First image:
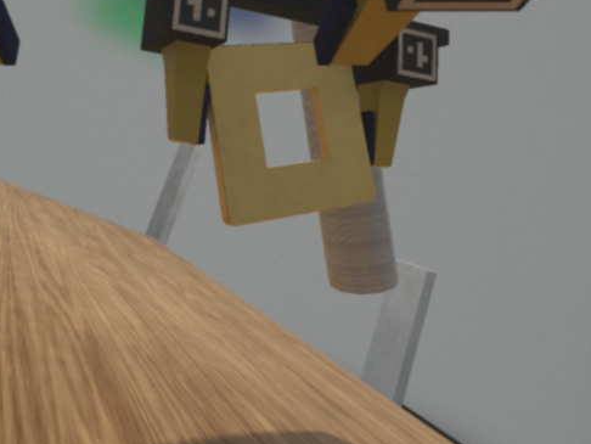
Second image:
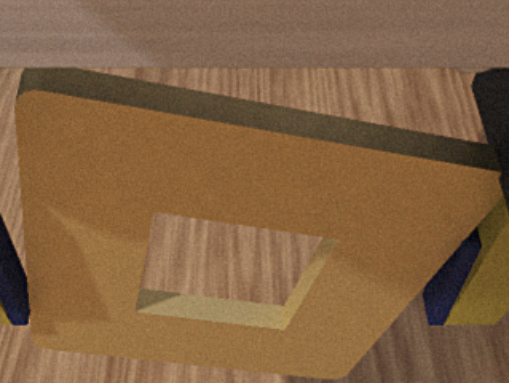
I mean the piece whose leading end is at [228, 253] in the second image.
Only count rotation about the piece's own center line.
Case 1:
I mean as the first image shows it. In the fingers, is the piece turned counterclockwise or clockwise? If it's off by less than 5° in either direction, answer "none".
Counterclockwise

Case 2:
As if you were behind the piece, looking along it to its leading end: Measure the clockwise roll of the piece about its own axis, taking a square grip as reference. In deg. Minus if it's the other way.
13
